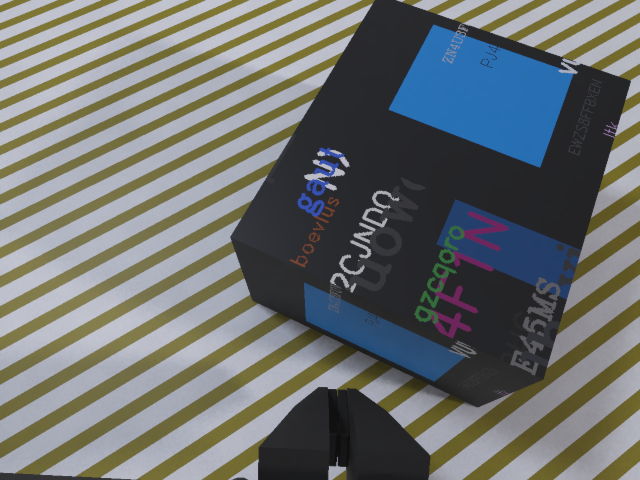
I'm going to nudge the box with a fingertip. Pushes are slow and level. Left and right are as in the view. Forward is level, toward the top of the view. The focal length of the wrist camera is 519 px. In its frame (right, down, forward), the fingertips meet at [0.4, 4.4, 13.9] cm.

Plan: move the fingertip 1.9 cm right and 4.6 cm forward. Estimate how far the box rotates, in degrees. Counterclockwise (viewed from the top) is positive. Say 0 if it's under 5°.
0

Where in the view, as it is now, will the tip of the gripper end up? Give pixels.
[398, 245]
